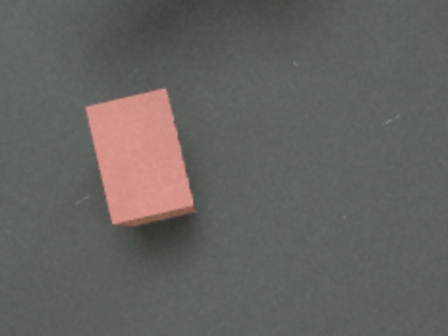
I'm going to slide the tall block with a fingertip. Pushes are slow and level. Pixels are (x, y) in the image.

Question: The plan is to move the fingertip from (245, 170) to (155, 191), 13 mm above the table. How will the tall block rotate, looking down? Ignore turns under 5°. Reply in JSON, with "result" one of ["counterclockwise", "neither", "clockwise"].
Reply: {"result": "clockwise"}
